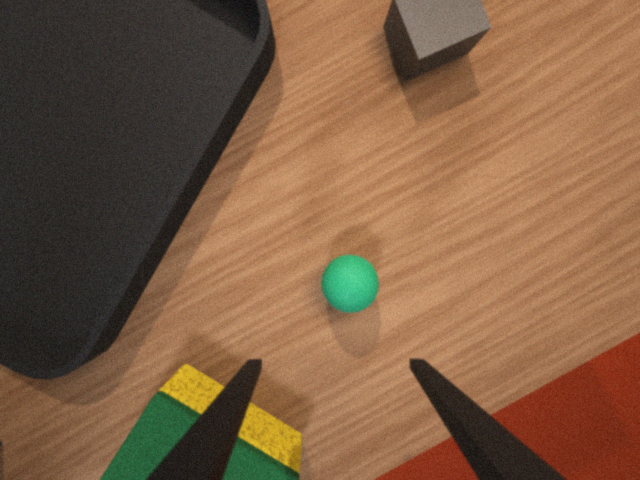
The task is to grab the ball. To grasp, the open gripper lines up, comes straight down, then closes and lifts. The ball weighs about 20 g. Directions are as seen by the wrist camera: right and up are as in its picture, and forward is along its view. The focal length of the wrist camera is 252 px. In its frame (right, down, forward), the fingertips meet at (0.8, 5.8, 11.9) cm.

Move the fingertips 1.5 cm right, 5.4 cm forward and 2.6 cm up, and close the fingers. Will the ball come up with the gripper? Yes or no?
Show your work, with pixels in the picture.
Open fingertips: (302, 287) and (403, 287)
Their height above the table: 2.3 cm
Way in: clear.
The fingers overlap it by 1.7 cm from their tips.
Width at the pads: 3.8 cm
Once gripped, the pads press on it about 10° from head-on.
Weight: about 20 g
Center of mass: (349, 283), 0.2 cm horizontally from the middle of where it's gripped
The pads can hold that.
Answer: Yes

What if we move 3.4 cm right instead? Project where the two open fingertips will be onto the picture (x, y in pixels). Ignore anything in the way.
(333, 363) and (480, 362)

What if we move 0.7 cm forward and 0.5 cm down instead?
(265, 366) and (404, 366)
